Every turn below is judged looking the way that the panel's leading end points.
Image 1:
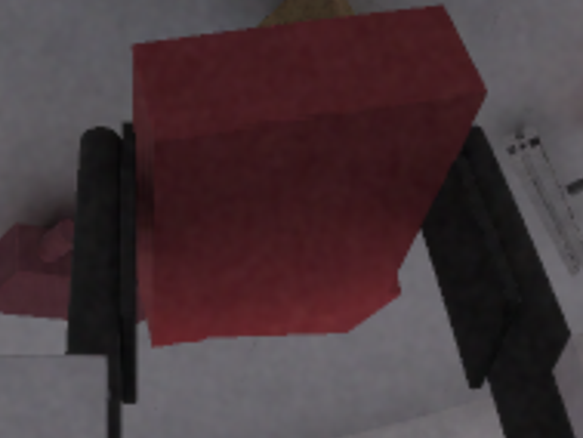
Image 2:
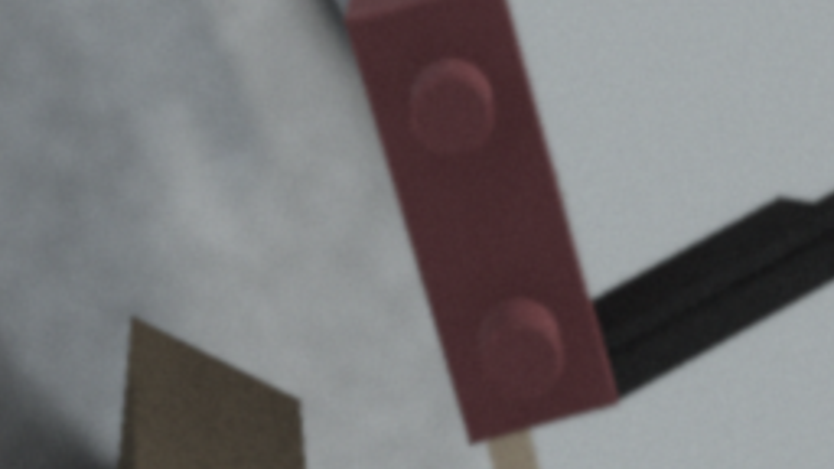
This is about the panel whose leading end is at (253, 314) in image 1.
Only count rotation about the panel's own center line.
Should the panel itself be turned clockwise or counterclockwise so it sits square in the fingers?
Clockwise
